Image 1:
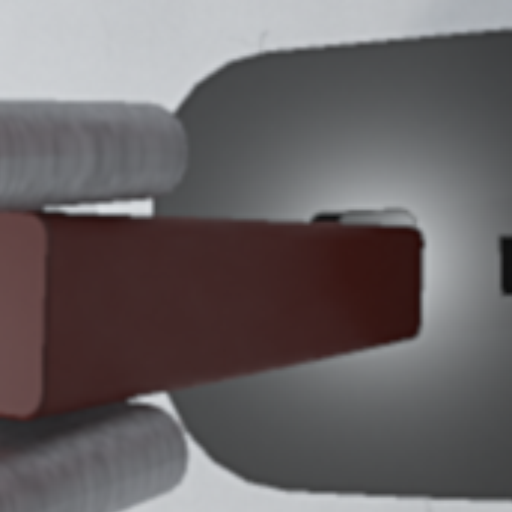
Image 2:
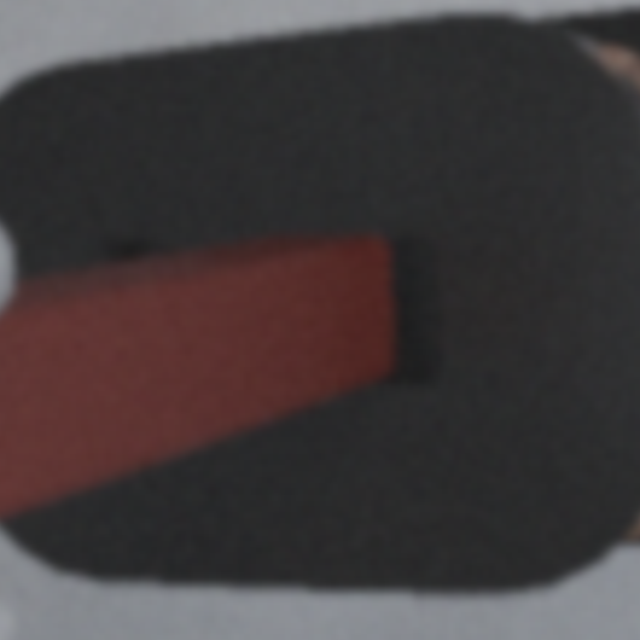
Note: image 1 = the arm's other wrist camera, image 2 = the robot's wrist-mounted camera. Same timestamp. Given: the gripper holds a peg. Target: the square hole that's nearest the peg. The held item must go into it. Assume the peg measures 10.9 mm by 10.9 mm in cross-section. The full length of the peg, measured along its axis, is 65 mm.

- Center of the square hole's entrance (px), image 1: (362, 269)
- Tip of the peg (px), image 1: (369, 281)
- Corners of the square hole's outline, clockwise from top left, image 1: (308, 214), (414, 210), (418, 326), (313, 326)
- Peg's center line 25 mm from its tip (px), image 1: (264, 289)
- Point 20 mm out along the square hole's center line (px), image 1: (270, 286)
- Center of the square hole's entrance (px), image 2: (368, 313)
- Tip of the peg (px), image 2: (328, 306)
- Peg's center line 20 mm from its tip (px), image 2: (194, 342)
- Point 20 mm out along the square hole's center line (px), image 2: (259, 335)
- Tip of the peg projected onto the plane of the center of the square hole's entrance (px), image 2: (344, 303)
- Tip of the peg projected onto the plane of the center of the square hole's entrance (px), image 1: (382, 278)
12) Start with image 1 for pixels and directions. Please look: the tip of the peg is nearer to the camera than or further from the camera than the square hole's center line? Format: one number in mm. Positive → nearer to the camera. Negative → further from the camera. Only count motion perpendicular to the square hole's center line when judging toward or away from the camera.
+1.8
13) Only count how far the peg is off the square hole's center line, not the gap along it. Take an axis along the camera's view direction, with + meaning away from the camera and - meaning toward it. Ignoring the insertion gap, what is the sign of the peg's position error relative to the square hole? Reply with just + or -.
-
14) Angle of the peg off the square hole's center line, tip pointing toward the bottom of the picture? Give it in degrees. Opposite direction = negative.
+2
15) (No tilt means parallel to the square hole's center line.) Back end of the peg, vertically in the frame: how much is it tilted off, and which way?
2°, up
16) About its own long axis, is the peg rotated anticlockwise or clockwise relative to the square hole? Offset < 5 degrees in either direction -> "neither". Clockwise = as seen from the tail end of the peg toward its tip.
neither
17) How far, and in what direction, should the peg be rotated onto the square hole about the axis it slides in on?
4 degrees counterclockwise
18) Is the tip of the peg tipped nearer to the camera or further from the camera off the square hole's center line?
Further
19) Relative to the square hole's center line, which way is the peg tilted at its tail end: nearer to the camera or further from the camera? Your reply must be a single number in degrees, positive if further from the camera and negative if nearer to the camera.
-4
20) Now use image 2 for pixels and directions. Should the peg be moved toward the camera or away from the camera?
toward the camera
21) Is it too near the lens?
No
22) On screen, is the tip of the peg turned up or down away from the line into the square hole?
up
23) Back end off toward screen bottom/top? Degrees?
Toward screen bottom, 2°
